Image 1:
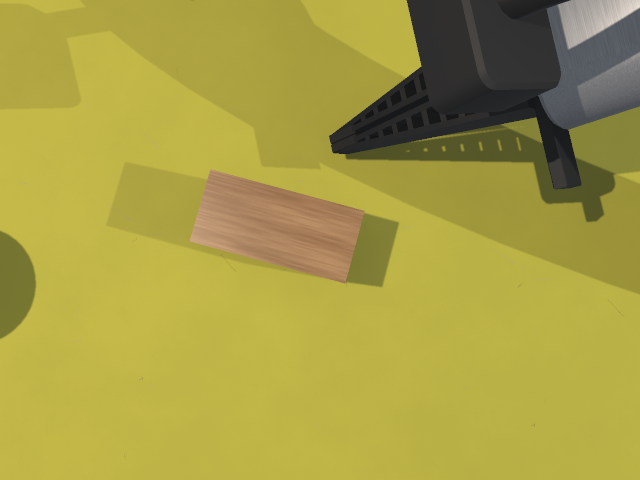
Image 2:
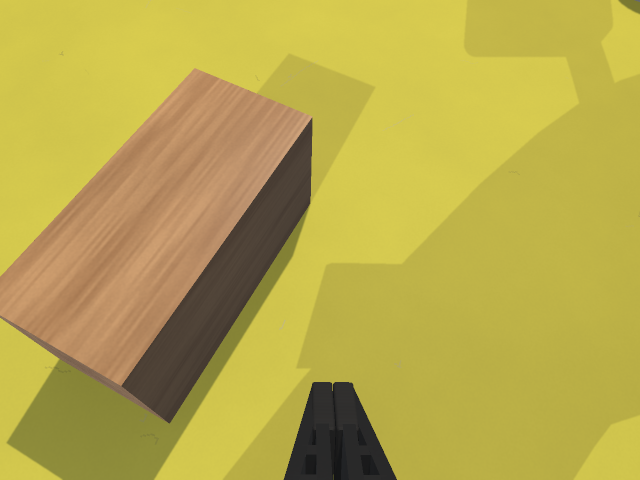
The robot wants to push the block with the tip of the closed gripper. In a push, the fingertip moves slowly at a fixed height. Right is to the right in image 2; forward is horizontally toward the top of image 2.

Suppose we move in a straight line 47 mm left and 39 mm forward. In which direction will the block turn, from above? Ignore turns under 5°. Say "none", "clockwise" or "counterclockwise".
clockwise

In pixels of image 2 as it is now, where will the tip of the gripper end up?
(183, 279)

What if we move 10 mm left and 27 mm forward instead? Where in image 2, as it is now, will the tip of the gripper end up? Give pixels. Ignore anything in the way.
(298, 318)

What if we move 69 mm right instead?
(571, 408)

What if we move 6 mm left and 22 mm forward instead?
(310, 333)
